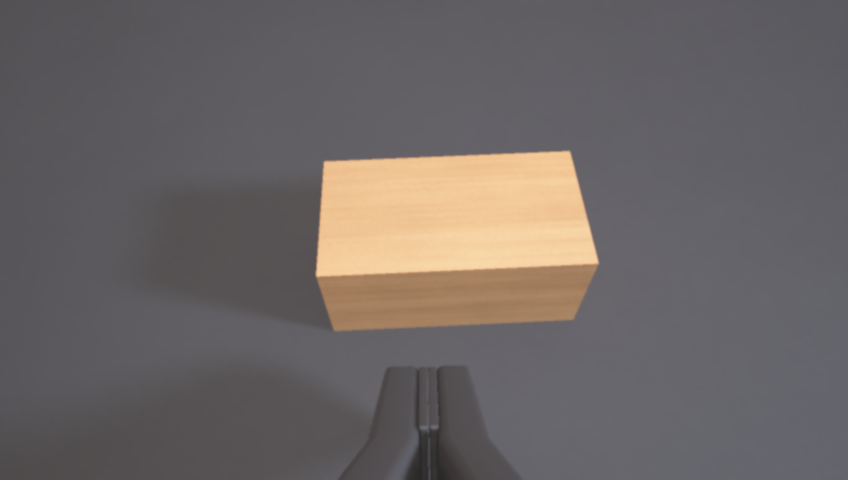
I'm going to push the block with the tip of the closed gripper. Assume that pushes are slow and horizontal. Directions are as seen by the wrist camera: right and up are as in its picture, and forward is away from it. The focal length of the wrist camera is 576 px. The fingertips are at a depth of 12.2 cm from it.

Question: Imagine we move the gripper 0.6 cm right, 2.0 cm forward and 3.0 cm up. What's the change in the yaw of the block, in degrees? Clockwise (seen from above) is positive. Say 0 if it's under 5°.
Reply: 0

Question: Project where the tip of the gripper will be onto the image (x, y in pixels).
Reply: (451, 260)
